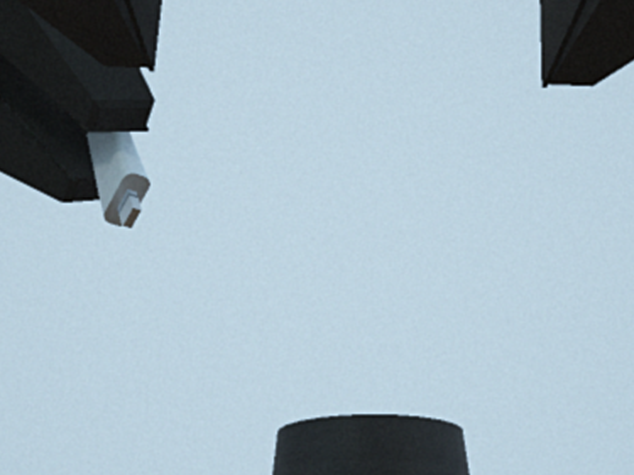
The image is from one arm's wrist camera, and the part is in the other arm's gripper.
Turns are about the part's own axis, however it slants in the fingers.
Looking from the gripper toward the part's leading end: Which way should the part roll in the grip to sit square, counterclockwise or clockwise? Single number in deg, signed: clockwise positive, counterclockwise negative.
10
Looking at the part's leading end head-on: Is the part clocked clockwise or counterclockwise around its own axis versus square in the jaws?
clockwise
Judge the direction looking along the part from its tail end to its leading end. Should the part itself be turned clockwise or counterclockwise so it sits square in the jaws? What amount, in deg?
clockwise, 10°
